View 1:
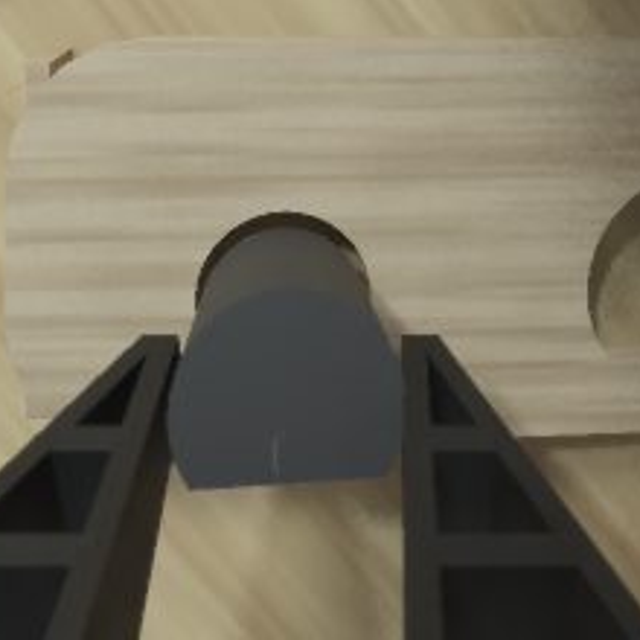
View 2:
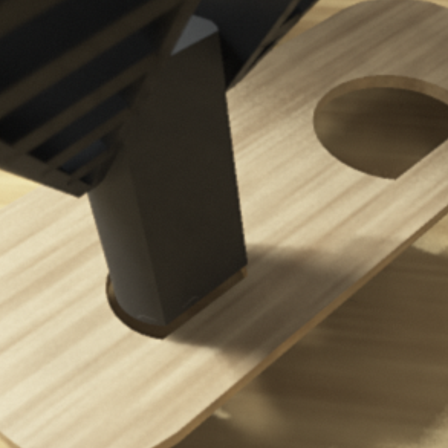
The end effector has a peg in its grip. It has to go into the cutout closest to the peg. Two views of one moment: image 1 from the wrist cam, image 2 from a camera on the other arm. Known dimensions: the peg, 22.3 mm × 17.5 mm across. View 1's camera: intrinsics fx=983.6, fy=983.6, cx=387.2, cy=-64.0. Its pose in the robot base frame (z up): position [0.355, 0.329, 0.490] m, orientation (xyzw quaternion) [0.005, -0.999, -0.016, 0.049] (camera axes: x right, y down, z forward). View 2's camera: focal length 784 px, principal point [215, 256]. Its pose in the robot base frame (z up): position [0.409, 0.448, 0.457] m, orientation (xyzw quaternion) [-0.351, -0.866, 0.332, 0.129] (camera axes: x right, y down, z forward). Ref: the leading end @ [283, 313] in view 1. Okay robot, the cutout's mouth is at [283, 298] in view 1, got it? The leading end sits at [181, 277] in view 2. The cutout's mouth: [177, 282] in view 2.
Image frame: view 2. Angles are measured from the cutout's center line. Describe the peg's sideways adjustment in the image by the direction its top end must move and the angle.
Right, 6°
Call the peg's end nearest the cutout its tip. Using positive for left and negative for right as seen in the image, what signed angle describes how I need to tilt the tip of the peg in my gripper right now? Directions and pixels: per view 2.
6°
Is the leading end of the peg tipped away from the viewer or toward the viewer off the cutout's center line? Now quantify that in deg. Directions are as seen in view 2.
toward, 9°
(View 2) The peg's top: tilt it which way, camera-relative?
Toward the camera.
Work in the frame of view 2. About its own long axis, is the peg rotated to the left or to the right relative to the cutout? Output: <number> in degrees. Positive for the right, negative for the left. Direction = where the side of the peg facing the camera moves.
1
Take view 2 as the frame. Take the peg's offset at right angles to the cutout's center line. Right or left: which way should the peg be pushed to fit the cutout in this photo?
It should be pushed to the left.
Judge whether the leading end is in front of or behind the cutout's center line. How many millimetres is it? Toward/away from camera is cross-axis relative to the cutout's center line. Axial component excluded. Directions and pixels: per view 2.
in front, 0.9 mm
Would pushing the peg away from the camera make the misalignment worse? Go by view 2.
No
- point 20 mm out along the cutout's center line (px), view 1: [282, 366]
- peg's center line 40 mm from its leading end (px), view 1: [288, 409]
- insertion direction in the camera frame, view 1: [-0.10, -0.03, 0.99]
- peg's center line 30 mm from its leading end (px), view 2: [149, 117]
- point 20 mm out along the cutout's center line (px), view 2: [171, 195]
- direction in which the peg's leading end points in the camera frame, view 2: [0.12, 0.76, 0.64]
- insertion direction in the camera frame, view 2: [0.01, 0.67, 0.75]
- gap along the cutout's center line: 2.2 mm
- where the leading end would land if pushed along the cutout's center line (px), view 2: [182, 286]
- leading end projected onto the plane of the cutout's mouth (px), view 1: [283, 306]
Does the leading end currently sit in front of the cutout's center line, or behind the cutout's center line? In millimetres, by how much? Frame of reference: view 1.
behind, 1.2 mm
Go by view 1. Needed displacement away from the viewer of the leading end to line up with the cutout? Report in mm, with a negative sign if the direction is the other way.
-1.2
